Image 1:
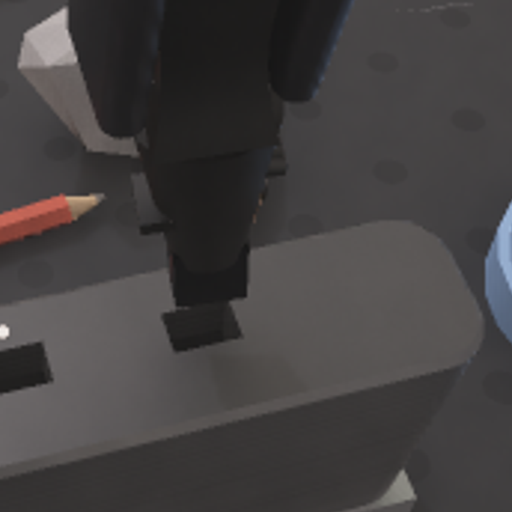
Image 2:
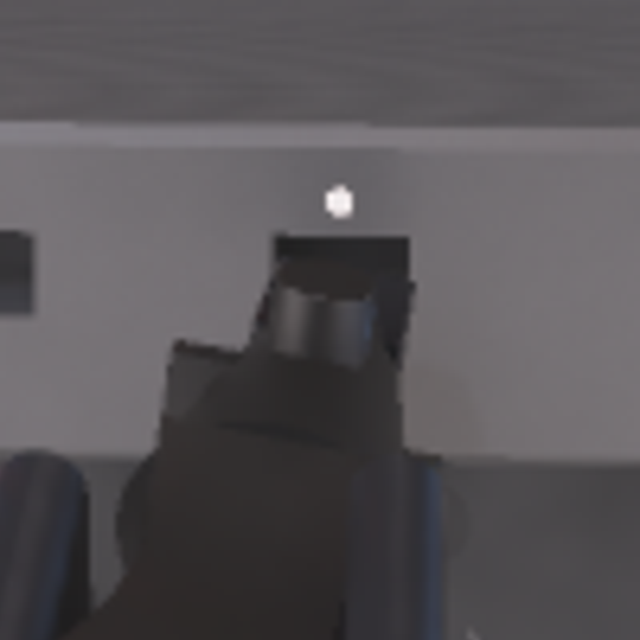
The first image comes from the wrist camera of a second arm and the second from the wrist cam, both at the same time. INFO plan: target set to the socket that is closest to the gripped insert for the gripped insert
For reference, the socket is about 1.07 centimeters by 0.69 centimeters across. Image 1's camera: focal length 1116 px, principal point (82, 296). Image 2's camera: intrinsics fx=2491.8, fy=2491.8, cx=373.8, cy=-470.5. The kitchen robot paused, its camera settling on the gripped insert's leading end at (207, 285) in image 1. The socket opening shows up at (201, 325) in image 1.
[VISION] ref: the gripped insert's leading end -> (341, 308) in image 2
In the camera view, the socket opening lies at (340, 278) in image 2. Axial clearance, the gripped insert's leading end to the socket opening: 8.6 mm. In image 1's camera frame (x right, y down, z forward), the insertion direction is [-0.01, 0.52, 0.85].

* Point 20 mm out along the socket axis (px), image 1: (216, 250)
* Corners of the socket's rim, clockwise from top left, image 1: (160, 313), (228, 298), (243, 337), (174, 353)
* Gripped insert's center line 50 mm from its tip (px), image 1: (205, 23)
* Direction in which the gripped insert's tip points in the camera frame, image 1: [0.10, 0.54, 0.83]
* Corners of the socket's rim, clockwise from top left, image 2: (270, 234), (409, 236), (409, 322), (271, 320)
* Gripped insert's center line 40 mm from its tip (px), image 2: (254, 575)
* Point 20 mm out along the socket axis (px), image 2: (329, 402)
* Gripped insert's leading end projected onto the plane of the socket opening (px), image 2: (345, 259)
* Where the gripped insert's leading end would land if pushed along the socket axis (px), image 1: (201, 316)

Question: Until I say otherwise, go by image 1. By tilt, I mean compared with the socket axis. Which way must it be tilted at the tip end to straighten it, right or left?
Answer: left

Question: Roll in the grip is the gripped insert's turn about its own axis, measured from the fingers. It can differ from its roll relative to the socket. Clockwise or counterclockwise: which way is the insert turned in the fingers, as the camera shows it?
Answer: clockwise

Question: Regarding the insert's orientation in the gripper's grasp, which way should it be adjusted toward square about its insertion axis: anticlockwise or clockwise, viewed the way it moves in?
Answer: Anticlockwise

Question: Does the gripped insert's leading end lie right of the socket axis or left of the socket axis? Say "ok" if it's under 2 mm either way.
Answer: ok

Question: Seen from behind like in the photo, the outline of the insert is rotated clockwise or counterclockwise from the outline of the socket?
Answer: clockwise

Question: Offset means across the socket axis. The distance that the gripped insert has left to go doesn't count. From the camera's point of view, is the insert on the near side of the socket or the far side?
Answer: The far side.

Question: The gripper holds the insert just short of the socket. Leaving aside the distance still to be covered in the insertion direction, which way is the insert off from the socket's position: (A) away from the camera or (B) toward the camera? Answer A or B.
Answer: A

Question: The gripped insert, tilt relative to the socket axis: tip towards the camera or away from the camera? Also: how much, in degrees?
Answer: 0°
